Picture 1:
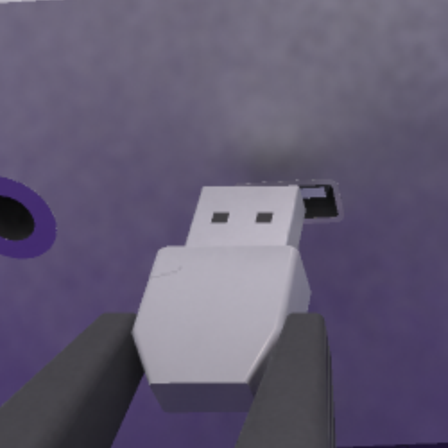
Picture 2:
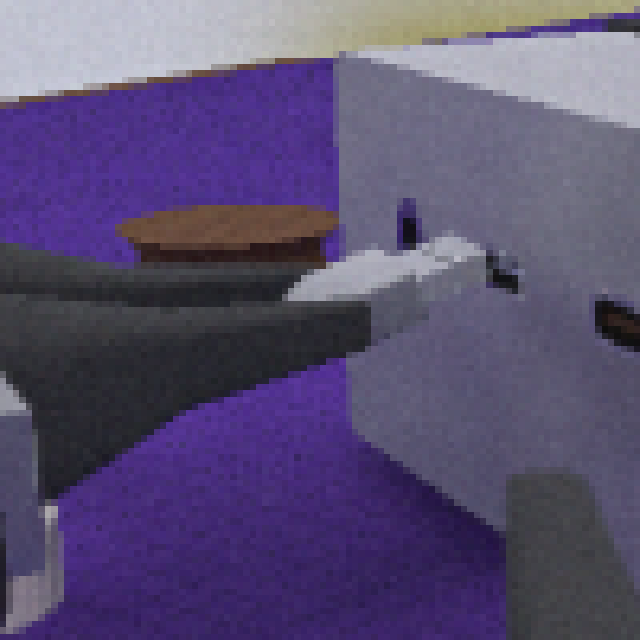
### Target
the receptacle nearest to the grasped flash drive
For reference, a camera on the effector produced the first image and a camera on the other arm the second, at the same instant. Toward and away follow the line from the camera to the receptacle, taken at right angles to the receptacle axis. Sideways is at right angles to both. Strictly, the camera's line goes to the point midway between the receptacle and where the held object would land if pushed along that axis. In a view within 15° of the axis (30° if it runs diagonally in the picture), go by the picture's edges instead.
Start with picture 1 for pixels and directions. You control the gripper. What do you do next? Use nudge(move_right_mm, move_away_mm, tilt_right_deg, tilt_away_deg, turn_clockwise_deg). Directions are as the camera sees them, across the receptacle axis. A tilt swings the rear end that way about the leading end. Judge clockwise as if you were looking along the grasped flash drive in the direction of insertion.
nudge(4.0, 1.2, -9, -13, -3)

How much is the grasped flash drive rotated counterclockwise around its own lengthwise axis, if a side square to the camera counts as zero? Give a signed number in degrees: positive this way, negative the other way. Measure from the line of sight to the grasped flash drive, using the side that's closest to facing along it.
23
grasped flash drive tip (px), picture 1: (255, 198)
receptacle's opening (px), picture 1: (288, 203)
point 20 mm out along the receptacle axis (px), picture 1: (250, 287)
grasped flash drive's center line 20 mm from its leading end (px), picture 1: (223, 321)
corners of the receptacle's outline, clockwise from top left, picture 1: (237, 189), (331, 183), (339, 216), (246, 221)
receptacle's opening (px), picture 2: (504, 274)
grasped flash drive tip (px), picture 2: (471, 254)
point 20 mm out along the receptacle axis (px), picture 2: (384, 289)
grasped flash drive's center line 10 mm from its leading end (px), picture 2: (414, 277)
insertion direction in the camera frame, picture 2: [0.92, -0.15, 0.37]
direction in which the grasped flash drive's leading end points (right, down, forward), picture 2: [0.88, -0.40, 0.28]
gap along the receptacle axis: 4.3 mm
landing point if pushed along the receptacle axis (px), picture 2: (496, 251)
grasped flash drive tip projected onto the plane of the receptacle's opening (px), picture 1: (263, 182)

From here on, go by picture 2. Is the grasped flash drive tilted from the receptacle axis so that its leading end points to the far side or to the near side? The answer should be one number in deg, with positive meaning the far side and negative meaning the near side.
-4

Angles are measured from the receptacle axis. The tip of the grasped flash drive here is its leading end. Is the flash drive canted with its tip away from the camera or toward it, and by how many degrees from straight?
Tip toward the camera, 4°

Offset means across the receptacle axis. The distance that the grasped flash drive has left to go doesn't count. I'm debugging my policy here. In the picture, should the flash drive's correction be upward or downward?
Downward
